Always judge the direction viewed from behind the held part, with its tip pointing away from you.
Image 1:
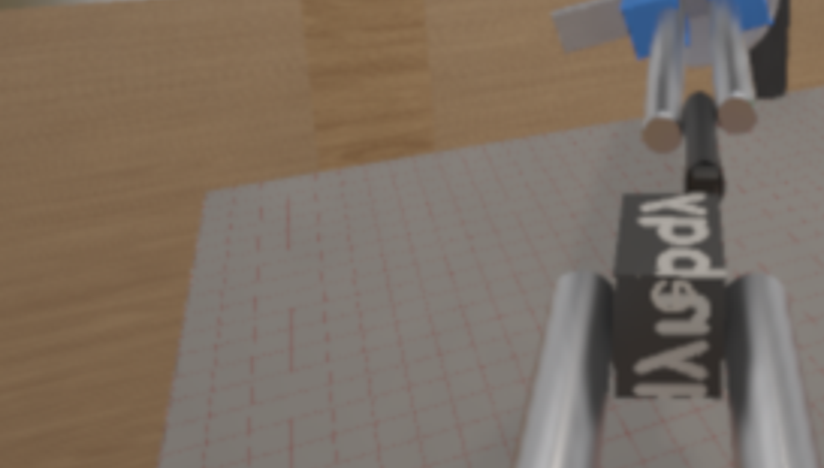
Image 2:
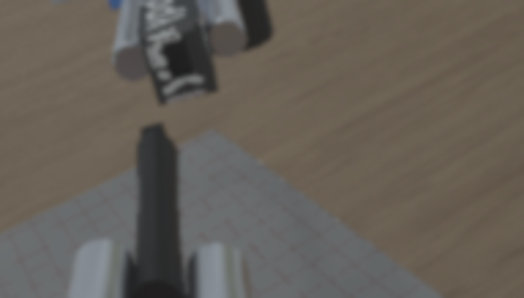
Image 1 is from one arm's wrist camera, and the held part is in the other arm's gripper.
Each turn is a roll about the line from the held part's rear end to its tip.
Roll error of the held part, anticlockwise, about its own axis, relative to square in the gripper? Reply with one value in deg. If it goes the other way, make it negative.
18
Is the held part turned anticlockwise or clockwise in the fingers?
Anticlockwise
